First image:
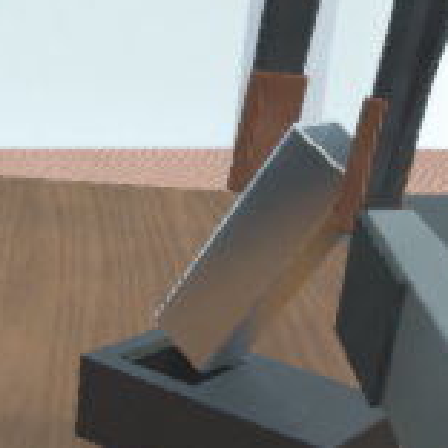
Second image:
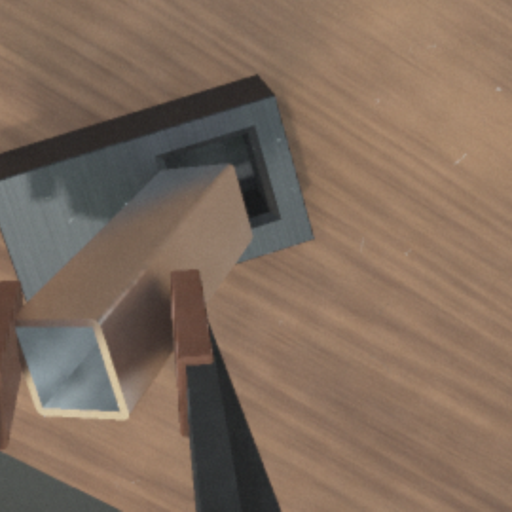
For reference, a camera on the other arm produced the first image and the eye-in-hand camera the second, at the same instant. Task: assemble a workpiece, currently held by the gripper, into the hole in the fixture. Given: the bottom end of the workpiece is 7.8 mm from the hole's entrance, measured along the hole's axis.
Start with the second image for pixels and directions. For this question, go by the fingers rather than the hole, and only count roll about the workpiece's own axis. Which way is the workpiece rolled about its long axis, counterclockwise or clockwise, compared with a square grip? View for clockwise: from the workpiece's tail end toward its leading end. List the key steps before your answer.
Across its leading end, its midline runs from [194, 166] to [216, 243]
Square in the fingers, that would run from [204, 167] to [206, 242]
So it's rolled about 15° counterclockwise
=> Counterclockwise
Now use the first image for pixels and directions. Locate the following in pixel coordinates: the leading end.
[199, 336]
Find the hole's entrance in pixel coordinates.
[181, 359]
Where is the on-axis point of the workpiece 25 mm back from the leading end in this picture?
[251, 269]
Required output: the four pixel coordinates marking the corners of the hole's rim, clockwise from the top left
[124, 357], [172, 339], [238, 362], [191, 382]
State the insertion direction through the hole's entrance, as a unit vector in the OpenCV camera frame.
[-0.06, 0.94, 0.33]
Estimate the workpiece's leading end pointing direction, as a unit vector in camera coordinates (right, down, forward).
[-0.41, 0.68, 0.61]
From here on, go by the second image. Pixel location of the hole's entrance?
[218, 188]
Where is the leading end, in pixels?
[205, 205]
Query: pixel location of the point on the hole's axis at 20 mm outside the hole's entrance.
[230, 218]
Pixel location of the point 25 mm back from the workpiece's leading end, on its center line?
[160, 258]
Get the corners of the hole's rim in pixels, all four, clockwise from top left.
[164, 161], [249, 135], [271, 214], [189, 240]
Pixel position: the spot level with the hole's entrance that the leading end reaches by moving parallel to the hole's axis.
[201, 194]
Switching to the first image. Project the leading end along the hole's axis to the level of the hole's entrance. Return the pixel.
[195, 364]
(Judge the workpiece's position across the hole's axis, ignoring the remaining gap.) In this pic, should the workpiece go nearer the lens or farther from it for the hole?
Farther
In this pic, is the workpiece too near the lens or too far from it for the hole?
Too near
